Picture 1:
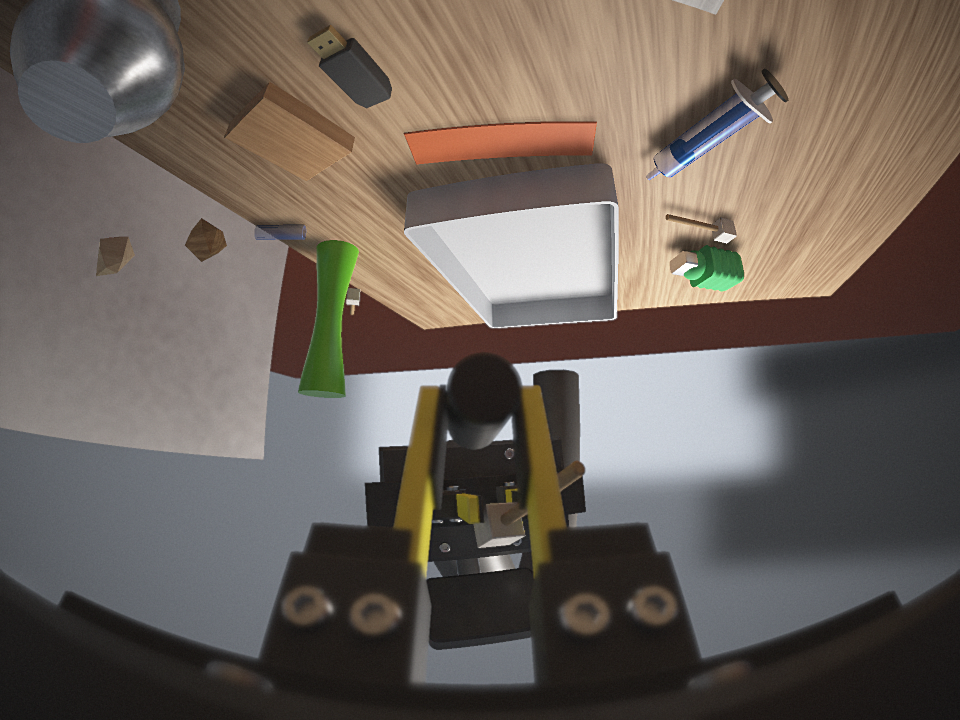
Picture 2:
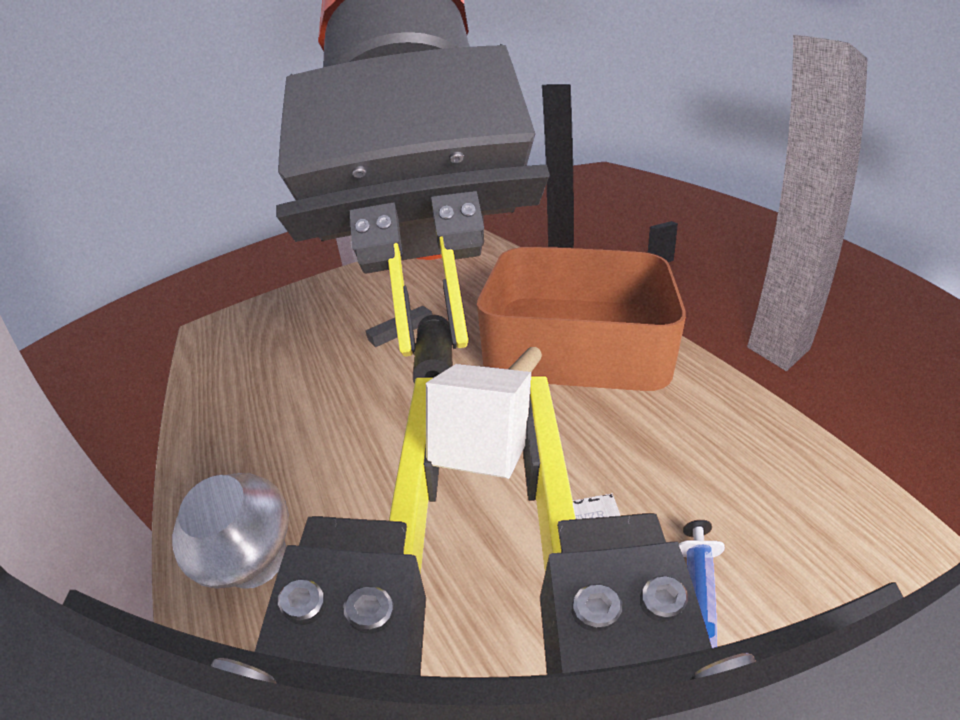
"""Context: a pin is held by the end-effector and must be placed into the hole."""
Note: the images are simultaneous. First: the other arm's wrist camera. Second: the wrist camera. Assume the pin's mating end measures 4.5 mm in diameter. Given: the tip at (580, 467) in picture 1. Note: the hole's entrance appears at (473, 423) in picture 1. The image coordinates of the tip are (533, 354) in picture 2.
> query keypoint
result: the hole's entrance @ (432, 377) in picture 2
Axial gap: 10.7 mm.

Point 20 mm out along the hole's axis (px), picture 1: (469, 435)
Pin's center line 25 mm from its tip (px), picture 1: (535, 499)
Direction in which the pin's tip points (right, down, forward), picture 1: [0.38, -0.59, -0.71]
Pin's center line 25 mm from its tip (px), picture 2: (515, 375)
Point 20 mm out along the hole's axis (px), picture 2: (432, 417)
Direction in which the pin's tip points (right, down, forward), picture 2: [0.27, -0.20, 0.94]
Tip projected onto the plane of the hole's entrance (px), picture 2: (526, 336)
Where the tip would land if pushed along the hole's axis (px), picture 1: (592, 463)

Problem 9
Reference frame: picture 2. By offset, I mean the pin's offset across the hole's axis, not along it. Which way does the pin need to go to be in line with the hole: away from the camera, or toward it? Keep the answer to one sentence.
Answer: It needs to go away from the camera.

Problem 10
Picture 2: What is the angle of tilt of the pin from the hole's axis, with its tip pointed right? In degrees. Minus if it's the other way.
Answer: +18

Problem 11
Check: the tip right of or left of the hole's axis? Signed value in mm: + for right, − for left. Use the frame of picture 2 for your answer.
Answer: +29.6

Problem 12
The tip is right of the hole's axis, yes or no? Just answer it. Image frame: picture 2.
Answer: Yes

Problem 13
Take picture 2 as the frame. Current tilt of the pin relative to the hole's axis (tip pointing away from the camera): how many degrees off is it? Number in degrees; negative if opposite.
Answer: +21

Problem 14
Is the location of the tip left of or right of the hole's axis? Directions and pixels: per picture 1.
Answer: Right

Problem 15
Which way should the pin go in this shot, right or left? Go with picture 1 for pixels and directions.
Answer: It should go left.

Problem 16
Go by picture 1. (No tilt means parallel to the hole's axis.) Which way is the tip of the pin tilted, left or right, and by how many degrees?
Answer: Right, 19 degrees

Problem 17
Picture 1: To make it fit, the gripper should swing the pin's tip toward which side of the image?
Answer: Left
